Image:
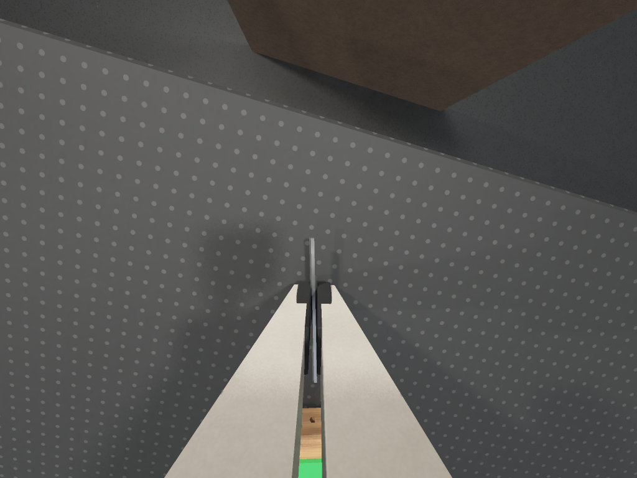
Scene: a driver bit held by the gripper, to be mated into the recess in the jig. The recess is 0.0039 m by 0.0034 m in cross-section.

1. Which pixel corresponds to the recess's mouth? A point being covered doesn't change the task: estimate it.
(312, 419)
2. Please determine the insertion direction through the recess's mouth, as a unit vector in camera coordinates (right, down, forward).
[0.03, 0.97, 0.25]
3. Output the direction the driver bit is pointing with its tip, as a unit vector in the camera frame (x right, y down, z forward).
[0.01, 0.97, 0.26]
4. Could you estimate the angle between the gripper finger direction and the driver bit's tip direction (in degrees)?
90
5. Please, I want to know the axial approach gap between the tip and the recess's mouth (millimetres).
28
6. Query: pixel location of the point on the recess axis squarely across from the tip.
(311, 380)
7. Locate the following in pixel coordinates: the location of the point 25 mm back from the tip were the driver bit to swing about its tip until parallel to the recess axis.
(314, 341)
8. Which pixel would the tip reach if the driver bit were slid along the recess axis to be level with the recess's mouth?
(316, 420)
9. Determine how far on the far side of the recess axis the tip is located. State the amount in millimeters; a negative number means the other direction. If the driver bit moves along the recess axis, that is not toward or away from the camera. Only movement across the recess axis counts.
-1
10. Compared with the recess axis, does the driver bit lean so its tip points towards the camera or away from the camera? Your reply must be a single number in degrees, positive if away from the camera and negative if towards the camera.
1
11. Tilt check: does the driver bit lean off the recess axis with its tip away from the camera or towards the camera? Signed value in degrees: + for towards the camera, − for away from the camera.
-1
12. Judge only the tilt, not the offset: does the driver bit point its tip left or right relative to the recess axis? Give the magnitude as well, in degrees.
1° left
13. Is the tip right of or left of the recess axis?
Right
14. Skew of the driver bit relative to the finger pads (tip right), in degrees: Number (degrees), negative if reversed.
2
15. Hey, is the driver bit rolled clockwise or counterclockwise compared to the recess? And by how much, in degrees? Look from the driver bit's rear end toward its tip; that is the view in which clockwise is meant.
Hard to tell from this view: probably between 14° clockwise and 31° counterclockwise. A closer look or another angle would help.
